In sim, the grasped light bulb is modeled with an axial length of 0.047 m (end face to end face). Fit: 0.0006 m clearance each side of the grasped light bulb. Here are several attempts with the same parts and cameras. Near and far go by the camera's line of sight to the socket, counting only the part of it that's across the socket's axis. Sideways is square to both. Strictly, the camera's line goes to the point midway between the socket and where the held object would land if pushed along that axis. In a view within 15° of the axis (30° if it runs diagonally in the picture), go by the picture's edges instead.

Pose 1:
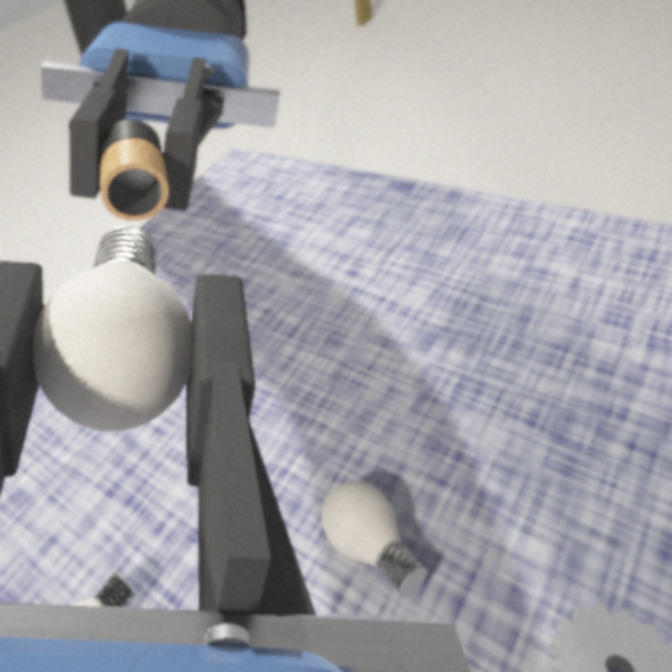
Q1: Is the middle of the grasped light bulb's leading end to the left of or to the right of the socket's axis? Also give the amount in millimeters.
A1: left, 3 mm
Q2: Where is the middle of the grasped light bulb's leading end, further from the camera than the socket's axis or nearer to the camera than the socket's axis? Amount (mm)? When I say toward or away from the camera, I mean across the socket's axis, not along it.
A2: nearer, 3 mm

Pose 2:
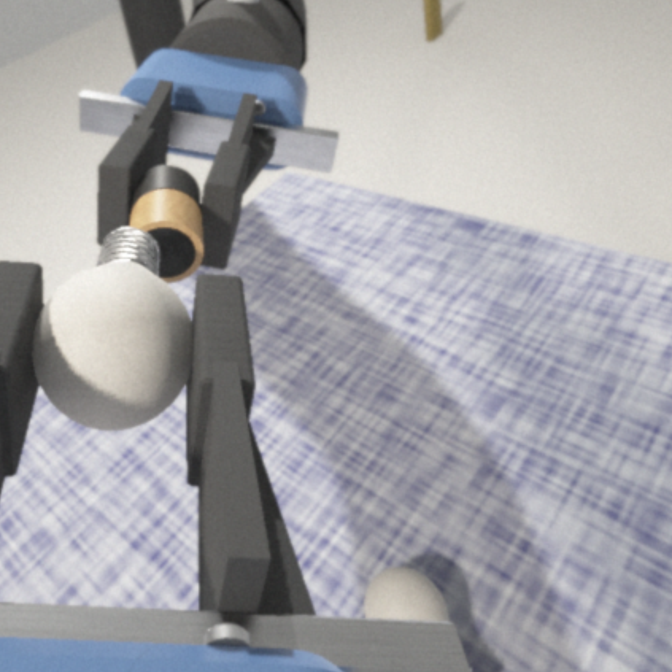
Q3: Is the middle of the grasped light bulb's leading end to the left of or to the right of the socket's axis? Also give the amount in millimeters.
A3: left, 8 mm
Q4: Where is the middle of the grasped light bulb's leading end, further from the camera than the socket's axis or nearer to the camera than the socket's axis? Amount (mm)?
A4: nearer, 3 mm

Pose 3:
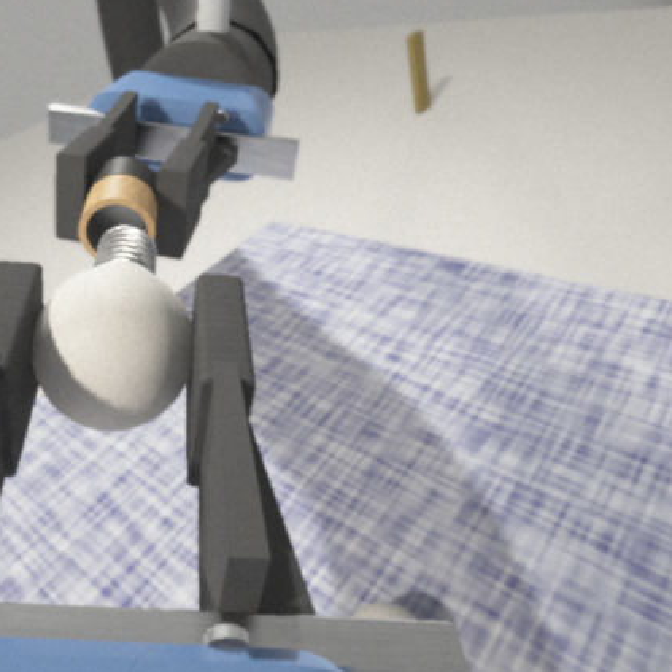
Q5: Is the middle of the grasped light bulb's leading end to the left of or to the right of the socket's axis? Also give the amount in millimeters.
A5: right, 3 mm
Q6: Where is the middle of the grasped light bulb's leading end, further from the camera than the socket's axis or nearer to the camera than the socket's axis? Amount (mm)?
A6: nearer, 1 mm

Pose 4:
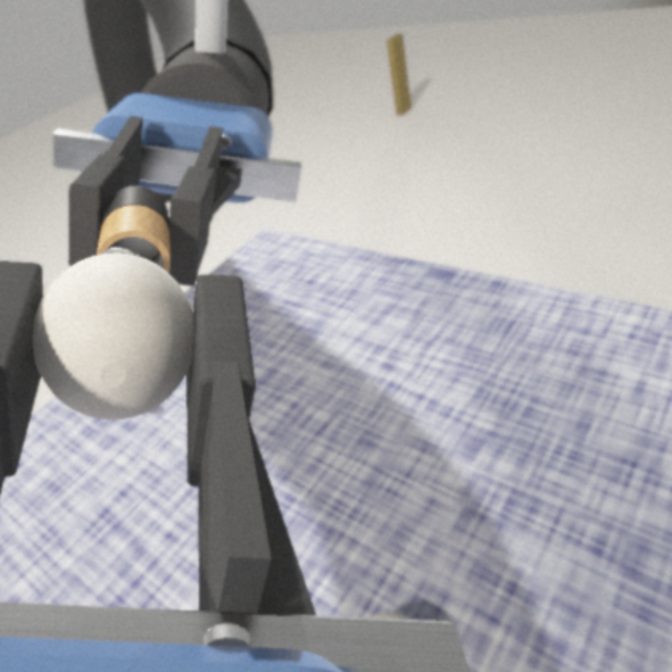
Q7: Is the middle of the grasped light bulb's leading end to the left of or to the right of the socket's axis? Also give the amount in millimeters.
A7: left, 3 mm
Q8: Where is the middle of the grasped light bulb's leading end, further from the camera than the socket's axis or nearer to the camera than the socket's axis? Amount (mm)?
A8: nearer, 2 mm

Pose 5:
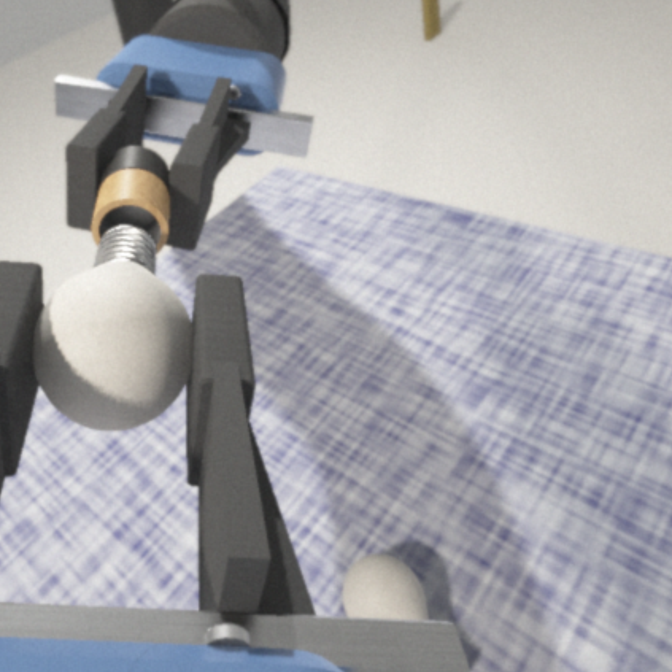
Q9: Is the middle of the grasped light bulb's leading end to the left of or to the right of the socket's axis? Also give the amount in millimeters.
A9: 0 mm
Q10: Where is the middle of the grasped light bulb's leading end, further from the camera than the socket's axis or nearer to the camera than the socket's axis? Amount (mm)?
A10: 0 mm

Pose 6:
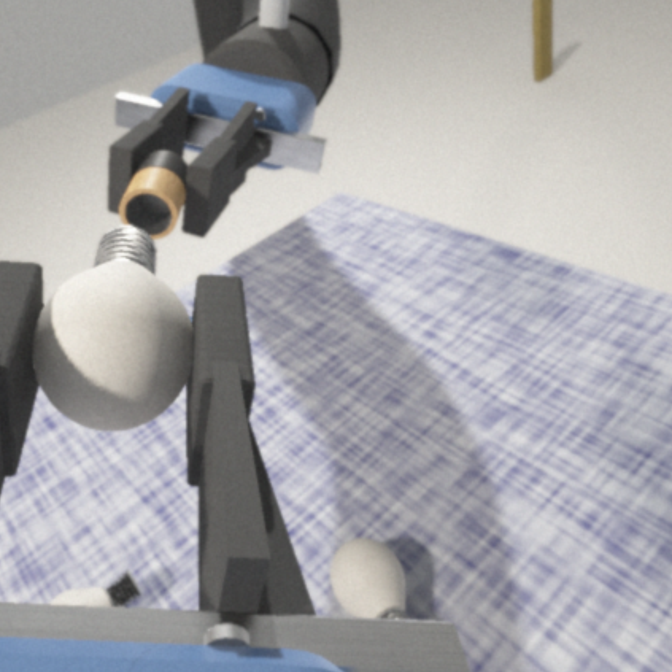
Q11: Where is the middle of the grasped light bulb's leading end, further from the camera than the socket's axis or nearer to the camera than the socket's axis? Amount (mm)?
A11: nearer, 19 mm
